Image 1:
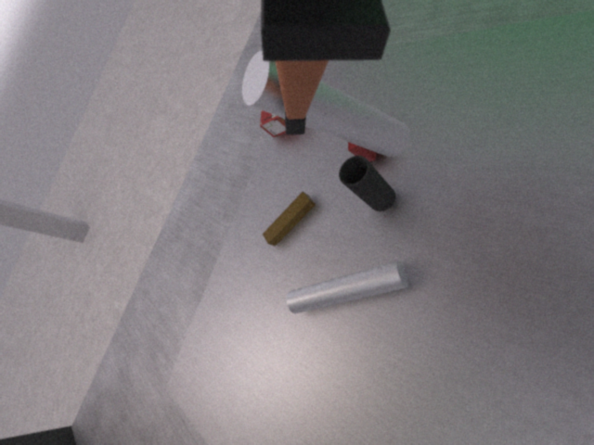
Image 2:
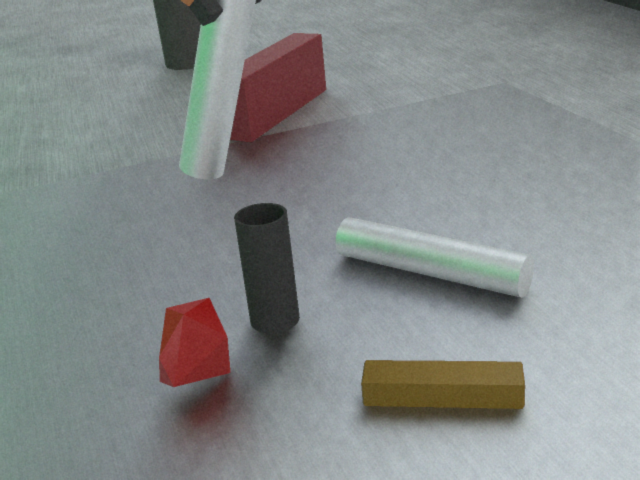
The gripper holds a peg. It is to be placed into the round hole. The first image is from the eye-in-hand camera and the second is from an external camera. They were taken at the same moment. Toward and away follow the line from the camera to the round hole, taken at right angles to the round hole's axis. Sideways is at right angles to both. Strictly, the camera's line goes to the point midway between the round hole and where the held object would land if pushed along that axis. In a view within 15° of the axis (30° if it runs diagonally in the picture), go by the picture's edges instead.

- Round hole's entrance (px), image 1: (353, 170)
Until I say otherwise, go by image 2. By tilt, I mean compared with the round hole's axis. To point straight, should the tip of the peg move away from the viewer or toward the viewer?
toward
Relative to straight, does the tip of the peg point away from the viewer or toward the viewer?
away
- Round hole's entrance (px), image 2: (260, 214)
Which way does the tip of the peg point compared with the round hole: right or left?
Left
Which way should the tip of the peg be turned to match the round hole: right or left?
Right
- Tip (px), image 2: (201, 168)
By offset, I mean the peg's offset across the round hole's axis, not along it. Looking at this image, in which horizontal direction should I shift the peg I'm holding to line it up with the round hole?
To the right.
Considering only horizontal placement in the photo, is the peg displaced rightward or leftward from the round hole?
It's displaced leftward.
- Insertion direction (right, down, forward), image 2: [0.09, 0.88, 0.46]
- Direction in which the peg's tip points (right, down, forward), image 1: [0.78, 0.05, 0.62]
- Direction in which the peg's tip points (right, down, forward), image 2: [-0.22, 0.84, 0.50]
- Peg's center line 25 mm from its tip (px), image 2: (209, 120)
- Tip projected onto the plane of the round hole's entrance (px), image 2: (206, 198)
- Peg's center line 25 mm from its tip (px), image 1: (370, 129)
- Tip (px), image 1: (394, 139)
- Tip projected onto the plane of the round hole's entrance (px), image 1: (402, 151)
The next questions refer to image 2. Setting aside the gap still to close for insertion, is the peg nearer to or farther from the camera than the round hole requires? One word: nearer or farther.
farther
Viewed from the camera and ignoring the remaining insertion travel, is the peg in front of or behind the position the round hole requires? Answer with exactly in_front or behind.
behind
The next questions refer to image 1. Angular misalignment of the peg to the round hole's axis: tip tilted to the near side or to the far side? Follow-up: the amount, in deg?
1 degree to the far side
